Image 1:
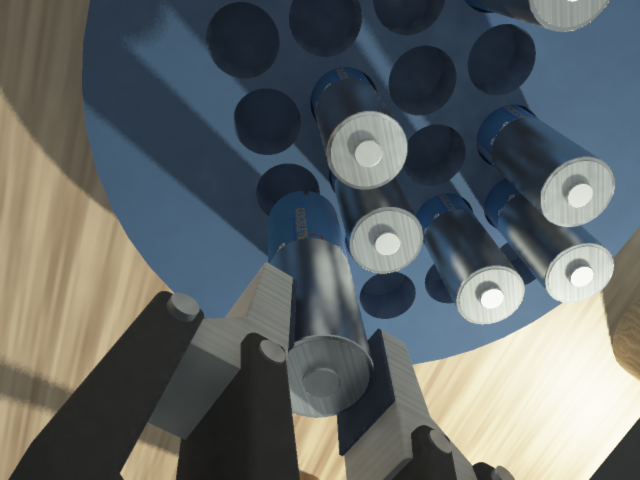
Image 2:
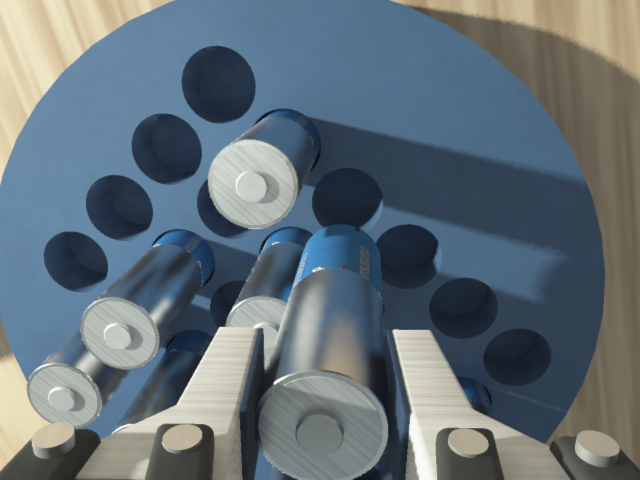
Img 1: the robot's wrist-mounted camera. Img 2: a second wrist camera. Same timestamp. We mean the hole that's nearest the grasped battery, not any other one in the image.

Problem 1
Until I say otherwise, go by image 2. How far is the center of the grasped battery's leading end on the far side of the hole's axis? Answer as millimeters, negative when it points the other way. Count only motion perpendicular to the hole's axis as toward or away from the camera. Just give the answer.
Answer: 6.3
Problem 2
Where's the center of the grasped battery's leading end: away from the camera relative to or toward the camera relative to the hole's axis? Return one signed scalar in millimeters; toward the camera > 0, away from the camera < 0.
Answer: -6.3
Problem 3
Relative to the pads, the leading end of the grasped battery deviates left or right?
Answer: right
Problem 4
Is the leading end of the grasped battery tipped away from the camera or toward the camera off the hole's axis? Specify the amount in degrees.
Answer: 0°
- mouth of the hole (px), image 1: (288, 193)
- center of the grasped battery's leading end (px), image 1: (303, 222)
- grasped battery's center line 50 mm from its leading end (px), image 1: (314, 318)
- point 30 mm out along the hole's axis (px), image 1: (290, 230)
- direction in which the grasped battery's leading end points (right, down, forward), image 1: [-0.08, -0.47, 0.88]
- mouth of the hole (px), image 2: (347, 203)
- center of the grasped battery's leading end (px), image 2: (341, 260)
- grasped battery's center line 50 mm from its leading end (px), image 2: (328, 360)
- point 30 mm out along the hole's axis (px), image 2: (343, 232)
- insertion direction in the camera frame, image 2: [0.08, -0.34, 0.94]
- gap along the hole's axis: 34.8 mm
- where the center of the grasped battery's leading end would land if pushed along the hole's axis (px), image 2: (346, 221)
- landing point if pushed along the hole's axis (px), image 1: (298, 180)
